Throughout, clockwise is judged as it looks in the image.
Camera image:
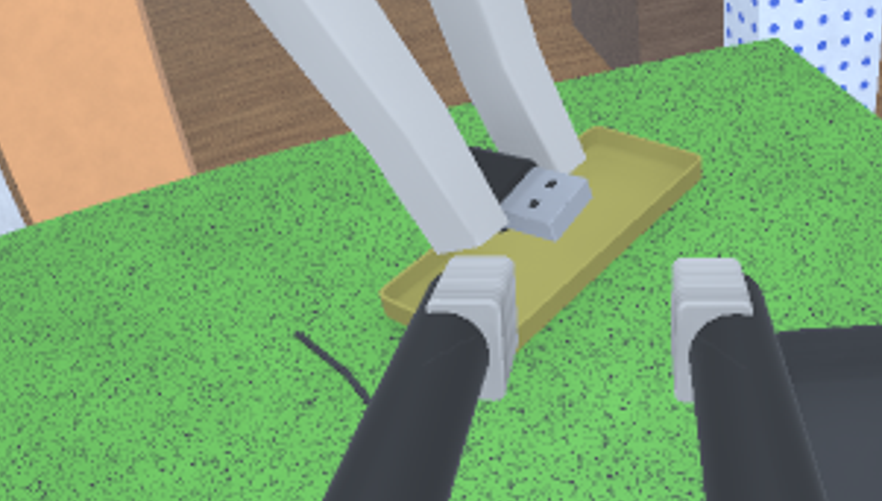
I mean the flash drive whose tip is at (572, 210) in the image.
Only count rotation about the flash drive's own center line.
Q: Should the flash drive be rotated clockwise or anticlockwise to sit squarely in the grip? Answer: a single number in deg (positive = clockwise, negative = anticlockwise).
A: 11
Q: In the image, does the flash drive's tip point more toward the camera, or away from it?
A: toward
